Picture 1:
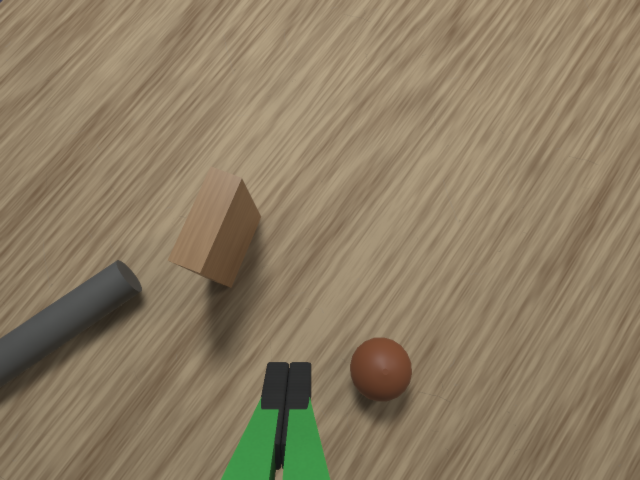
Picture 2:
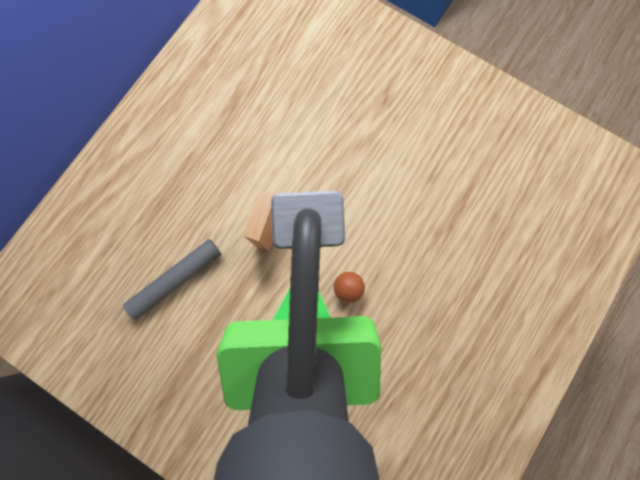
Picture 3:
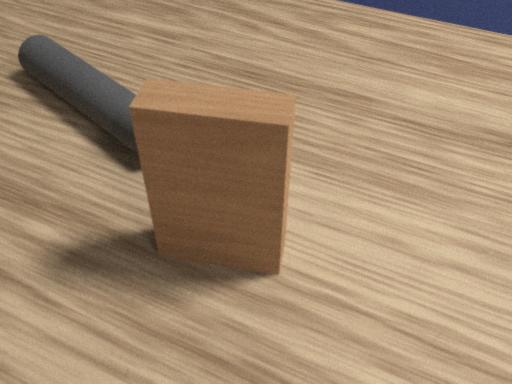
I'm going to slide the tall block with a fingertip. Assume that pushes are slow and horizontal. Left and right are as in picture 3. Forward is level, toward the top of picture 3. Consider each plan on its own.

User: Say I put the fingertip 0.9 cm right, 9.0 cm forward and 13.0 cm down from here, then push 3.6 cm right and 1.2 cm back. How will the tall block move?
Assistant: It slides along with almost no turn.

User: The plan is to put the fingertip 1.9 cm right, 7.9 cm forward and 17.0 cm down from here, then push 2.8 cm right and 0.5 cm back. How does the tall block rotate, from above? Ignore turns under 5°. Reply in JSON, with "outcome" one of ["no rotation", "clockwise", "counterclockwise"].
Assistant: {"outcome": "no rotation"}

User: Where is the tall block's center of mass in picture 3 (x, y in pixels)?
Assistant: (219, 185)

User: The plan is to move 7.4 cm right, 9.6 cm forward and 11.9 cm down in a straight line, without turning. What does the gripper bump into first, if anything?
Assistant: The tall block

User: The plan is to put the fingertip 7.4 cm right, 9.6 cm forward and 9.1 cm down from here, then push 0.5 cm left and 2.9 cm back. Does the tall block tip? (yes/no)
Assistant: yes

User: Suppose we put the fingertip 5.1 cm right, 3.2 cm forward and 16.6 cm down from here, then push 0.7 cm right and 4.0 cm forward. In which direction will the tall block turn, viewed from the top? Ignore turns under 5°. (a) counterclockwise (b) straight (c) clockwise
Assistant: c

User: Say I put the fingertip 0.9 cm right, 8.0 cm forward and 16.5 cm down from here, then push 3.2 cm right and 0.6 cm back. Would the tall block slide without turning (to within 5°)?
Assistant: Yes.

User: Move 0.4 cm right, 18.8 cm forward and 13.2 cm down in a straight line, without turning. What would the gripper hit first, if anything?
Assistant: Nothing
